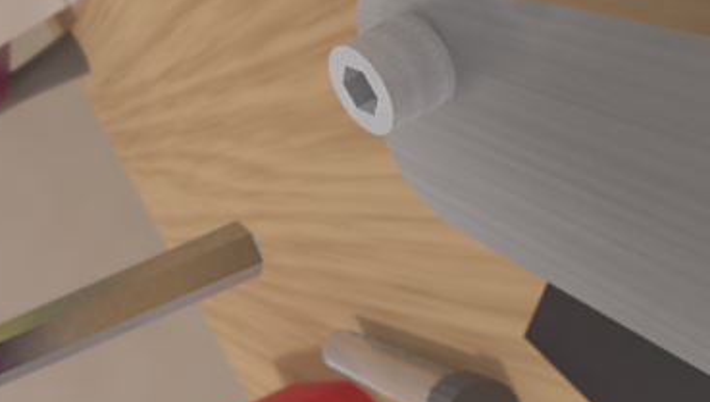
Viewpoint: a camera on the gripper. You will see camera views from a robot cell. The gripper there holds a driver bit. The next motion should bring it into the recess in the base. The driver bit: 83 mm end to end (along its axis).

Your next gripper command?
Tilt the driver bit's back end 5° down in the image and 2° farther from the camera, pivoting on its tip. Shift the driver bit 9.3 mm up in the image and 17.8 mm farther from the camera. Then guide it straight in.
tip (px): (251, 246)
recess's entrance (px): (359, 90)
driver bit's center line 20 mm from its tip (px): (64, 327)
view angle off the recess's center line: 67°
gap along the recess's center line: 23.5 mm
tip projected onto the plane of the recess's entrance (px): (481, 126)
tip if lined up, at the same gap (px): (175, 190)
